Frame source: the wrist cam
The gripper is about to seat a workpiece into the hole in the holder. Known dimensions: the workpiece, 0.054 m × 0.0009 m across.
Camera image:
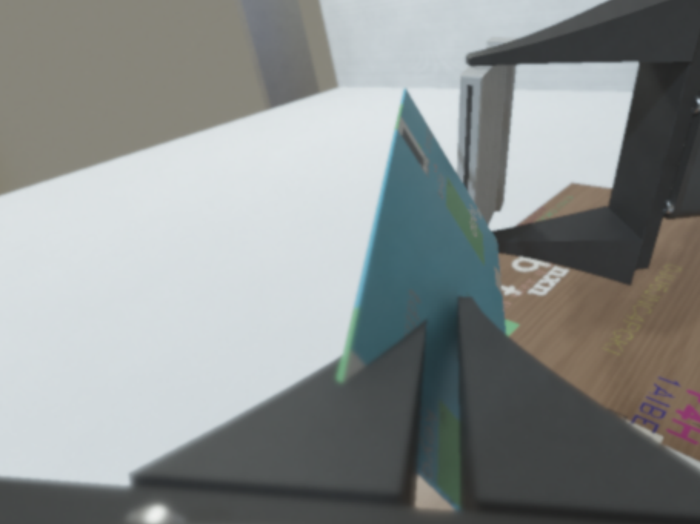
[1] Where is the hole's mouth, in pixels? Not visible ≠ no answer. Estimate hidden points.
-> x=466, y=178
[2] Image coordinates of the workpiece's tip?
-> x=454, y=171
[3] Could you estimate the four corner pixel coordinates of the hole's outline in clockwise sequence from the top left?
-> x=466, y=87, x=473, y=87, x=465, y=254, x=460, y=253
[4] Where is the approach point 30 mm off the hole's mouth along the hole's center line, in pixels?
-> x=433, y=230
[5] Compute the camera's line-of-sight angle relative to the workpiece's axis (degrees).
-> 31
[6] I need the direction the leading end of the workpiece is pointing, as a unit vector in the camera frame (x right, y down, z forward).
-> [0.08, -0.60, 0.80]
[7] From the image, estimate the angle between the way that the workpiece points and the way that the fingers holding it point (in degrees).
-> 23
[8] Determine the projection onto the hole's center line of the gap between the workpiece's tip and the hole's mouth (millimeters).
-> 8
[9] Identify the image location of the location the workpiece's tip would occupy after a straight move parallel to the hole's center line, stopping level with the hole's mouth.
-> x=462, y=159
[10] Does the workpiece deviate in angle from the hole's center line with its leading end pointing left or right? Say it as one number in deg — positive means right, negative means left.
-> -16
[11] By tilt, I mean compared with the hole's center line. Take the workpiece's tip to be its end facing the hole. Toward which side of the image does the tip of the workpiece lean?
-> Left
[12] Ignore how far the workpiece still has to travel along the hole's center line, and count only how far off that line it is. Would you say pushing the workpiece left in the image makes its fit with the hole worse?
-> Yes
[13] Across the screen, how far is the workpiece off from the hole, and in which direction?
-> 1 mm to the left
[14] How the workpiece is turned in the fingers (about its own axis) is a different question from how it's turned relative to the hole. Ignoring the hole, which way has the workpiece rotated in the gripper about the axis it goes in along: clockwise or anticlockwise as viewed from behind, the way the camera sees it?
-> anticlockwise
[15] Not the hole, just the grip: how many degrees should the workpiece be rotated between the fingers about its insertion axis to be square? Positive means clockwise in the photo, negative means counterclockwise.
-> 29°
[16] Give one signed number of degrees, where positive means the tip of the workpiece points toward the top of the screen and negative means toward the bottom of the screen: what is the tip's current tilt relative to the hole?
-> 5
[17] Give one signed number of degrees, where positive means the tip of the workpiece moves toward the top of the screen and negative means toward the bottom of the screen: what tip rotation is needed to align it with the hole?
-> -5
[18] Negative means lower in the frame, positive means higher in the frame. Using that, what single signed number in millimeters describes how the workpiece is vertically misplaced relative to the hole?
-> +6 mm
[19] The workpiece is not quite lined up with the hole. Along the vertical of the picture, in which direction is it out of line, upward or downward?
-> Upward
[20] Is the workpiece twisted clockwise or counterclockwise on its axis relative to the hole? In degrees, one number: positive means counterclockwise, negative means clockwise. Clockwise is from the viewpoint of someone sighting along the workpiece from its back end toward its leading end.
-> 28
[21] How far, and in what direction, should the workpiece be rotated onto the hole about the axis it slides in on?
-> 28 degrees clockwise
